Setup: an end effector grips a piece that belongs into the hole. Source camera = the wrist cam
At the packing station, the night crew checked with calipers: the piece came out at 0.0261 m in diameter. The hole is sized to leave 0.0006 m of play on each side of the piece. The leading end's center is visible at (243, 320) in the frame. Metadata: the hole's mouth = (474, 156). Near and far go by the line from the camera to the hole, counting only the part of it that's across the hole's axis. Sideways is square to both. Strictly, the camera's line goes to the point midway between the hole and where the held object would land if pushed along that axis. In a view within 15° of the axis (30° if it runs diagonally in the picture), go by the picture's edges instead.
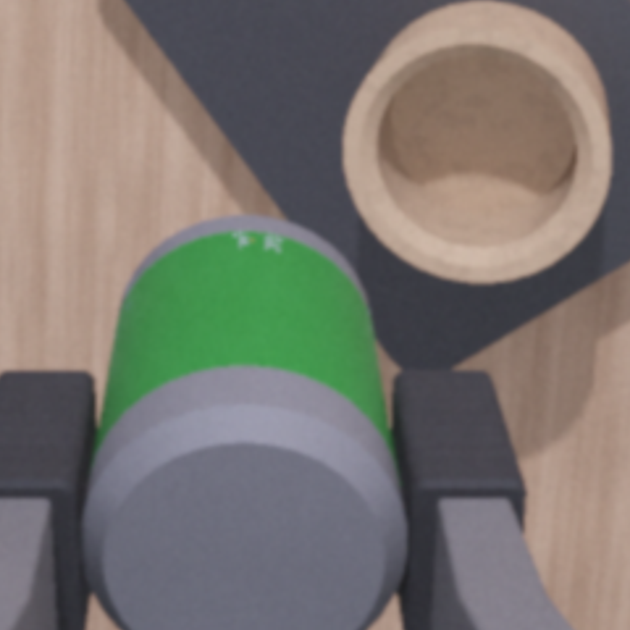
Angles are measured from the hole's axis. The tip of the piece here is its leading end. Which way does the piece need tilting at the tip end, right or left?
Right
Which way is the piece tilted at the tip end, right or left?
Left
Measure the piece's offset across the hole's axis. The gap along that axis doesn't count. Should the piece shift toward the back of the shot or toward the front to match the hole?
Toward the front
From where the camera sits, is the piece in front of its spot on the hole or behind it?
behind
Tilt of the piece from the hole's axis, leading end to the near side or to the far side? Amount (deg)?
near side, 1°
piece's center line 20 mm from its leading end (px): (243, 433)
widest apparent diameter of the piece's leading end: 211 px
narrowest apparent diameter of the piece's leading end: 186 px
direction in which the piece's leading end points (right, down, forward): [0.00, -0.30, 0.95]
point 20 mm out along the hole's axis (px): (461, 202)
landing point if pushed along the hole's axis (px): (328, 179)
